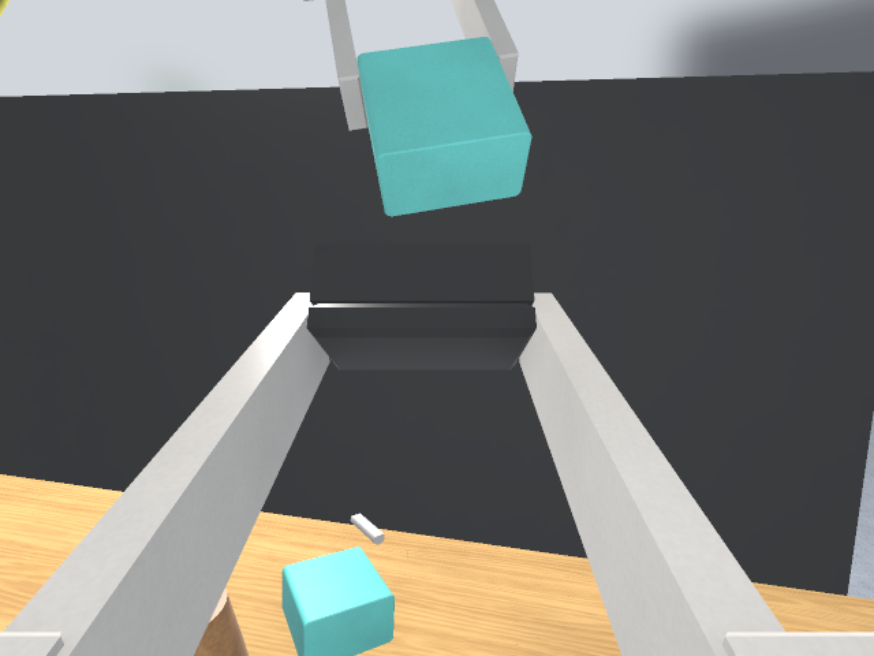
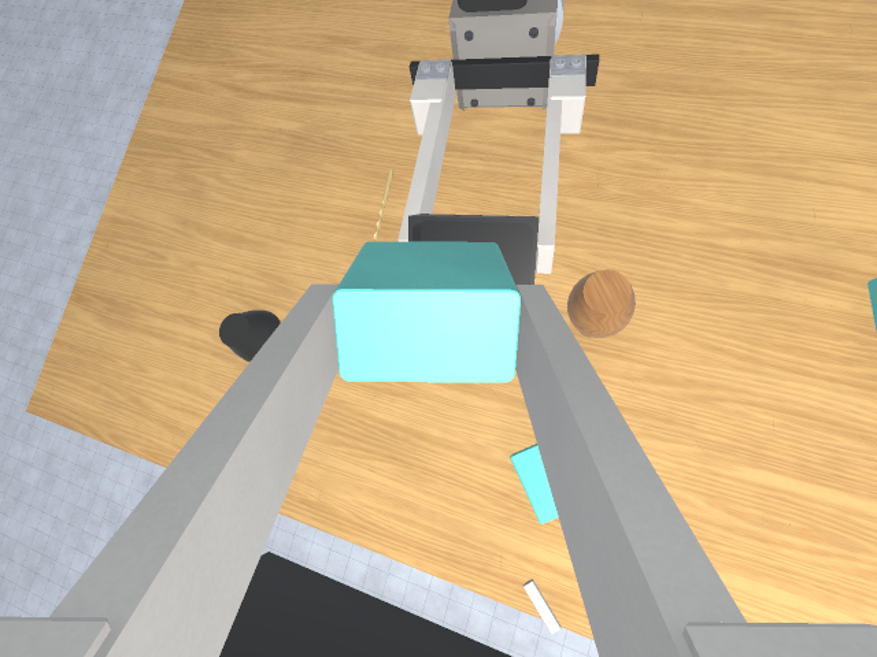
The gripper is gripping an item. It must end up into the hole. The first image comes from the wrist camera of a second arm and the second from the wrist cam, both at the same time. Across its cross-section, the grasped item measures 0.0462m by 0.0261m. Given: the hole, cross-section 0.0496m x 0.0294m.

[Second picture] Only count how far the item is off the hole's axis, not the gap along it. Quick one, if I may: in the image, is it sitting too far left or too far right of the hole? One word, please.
left
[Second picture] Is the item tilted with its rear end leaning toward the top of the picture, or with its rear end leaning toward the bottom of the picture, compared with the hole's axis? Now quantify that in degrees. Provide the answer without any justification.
8.2° down
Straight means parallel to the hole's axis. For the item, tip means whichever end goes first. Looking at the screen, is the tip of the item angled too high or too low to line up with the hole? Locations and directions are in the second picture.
Too high
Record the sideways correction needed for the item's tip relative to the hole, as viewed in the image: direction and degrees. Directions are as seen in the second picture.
Right, 11.2°
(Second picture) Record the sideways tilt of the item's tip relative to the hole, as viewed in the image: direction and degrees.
Left, 11.2°
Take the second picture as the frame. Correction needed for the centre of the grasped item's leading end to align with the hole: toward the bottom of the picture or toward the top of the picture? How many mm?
3 mm up
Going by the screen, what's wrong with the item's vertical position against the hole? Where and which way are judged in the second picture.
It's low
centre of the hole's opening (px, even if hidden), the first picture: [424, 273]
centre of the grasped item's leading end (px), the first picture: [454, 178]
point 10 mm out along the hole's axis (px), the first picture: [424, 241]
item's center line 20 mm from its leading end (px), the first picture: [441, 134]
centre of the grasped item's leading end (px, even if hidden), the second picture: [431, 278]
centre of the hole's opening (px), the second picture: [470, 258]
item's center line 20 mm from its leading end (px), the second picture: [429, 298]
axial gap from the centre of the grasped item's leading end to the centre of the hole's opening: 34 mm
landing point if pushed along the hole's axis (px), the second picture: [449, 264]
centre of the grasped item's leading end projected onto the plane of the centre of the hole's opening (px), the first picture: [456, 277]
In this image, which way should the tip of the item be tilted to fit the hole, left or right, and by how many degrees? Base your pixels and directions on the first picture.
Left, 11.4 degrees
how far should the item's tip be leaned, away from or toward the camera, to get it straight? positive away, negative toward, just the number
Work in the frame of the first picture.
+8.1°
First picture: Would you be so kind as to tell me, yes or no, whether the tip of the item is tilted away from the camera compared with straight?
No
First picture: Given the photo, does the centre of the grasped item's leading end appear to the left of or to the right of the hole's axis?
right
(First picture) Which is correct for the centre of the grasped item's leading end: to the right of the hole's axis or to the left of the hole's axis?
right
